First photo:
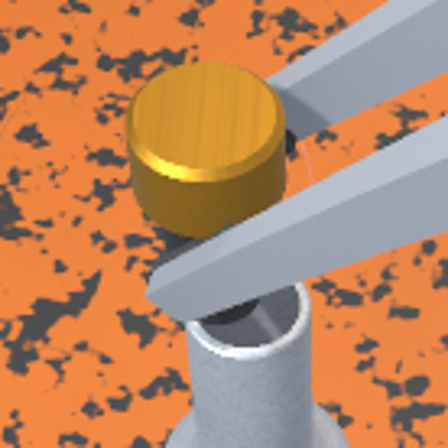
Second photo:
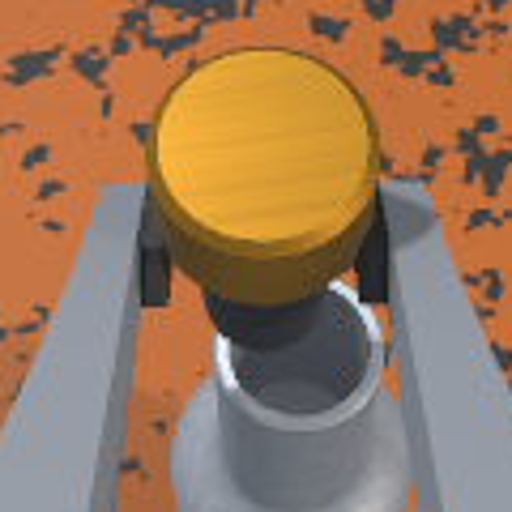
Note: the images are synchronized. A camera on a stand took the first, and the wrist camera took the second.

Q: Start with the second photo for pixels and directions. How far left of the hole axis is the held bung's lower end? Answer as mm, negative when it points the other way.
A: 4

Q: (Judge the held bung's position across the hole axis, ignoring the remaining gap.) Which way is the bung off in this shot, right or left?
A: It's off to the left.

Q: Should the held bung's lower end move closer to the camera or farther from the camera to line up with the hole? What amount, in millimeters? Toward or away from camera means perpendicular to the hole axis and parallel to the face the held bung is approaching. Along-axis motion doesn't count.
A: Closer, 3 mm
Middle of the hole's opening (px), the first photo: [247, 305]
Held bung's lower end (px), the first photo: [218, 289]
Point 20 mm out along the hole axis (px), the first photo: [241, 205]
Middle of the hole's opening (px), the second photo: [299, 347]
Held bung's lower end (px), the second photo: [264, 294]
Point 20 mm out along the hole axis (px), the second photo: [304, 270]
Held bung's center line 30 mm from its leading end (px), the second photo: [263, 156]
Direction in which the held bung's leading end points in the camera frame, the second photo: [0.00, 0.38, 0.92]
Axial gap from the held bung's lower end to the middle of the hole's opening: 7 mm
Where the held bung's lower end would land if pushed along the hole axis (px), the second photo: [263, 320]
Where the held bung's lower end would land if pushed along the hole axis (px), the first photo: [220, 322]

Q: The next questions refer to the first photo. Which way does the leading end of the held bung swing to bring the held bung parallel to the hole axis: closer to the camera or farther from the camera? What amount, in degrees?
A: 0°
